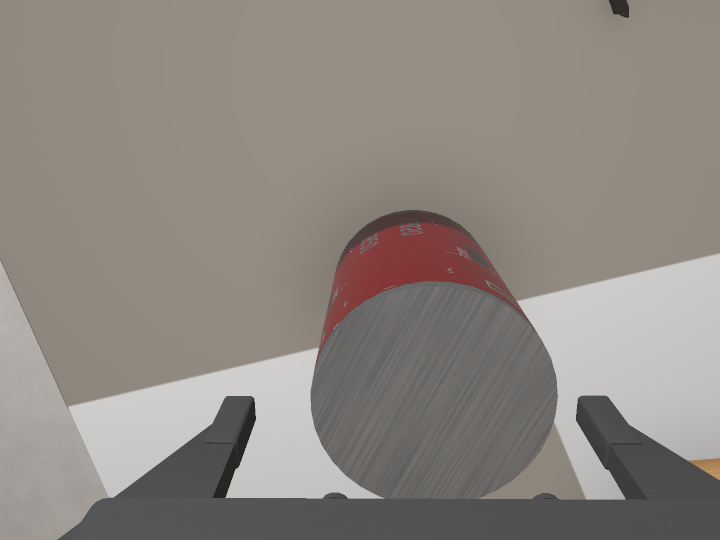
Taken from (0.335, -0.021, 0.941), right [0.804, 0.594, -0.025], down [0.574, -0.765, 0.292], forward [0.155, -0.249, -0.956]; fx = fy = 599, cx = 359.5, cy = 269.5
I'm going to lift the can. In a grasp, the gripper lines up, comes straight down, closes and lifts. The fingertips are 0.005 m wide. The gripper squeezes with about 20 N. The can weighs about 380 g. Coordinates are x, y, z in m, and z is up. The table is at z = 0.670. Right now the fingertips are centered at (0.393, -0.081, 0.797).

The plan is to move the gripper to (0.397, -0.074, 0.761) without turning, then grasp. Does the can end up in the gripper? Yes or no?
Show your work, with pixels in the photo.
Open fingertips: (300, 341) and (565, 340)
Their height above the table: 0.091 m
Way in: clear.
The fingers overlap it by 0.019 m from their tips.
Width at the pads: 0.071 m
Once gripped, the pads press on it about 15° from head-on.
Weight: about 380 g
Center of mass: (420, 331), 0.012 m horizontally from the middle of where it's gripped
The pads can hold that.
Answer: Yes

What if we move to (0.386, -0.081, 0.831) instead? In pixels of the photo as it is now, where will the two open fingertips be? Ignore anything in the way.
(197, 471) and (602, 472)

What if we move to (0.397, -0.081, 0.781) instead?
(278, 388) and (569, 388)

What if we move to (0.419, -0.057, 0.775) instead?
(383, 359) and (670, 358)

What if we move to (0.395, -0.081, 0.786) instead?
(269, 391) and (568, 391)
